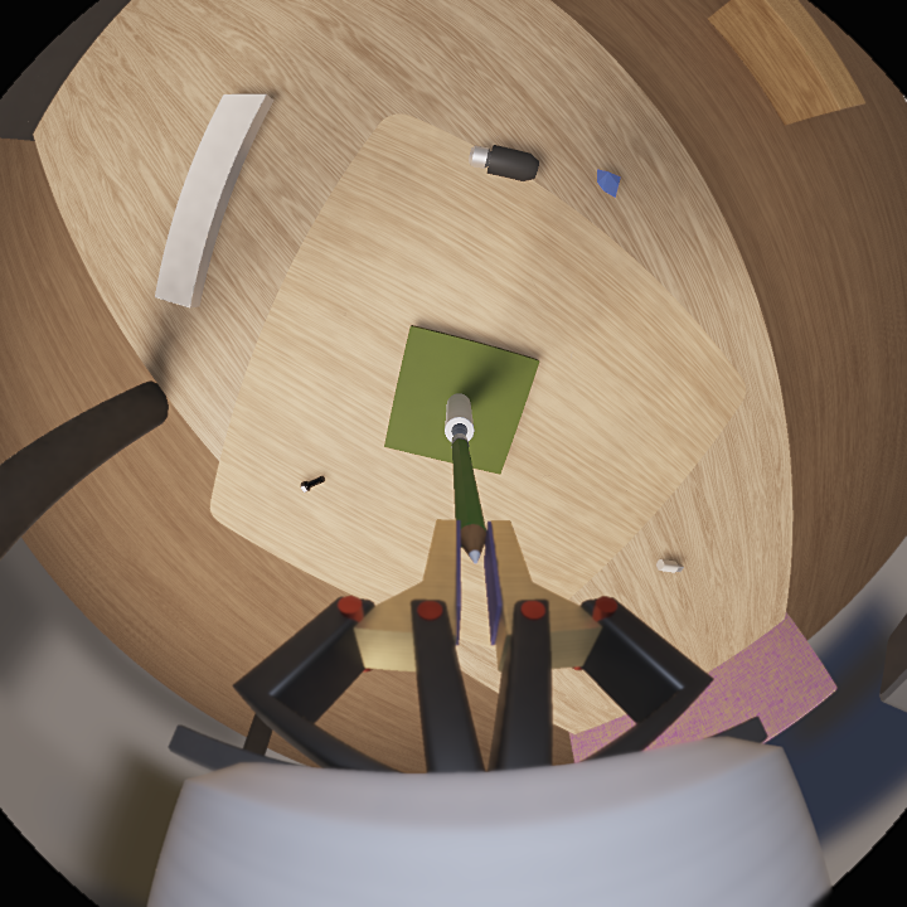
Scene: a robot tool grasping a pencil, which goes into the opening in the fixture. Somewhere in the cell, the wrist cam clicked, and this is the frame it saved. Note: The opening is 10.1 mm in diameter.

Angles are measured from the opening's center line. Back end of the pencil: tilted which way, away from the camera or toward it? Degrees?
Toward the camera, 9.5°
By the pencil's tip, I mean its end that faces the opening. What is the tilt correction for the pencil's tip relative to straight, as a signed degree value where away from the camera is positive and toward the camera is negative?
-9.5°
